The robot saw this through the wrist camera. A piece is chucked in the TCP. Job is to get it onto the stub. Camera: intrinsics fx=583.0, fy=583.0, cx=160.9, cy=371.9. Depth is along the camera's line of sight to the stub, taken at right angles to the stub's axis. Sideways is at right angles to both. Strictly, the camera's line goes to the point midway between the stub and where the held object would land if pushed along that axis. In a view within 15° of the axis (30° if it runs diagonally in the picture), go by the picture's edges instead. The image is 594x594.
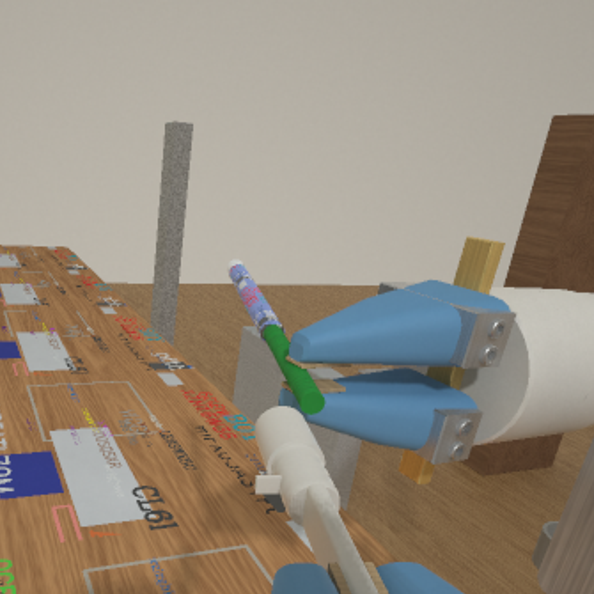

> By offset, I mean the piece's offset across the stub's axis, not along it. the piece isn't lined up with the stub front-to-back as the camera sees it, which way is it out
forward, toward the camera
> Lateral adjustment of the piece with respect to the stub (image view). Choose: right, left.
Right
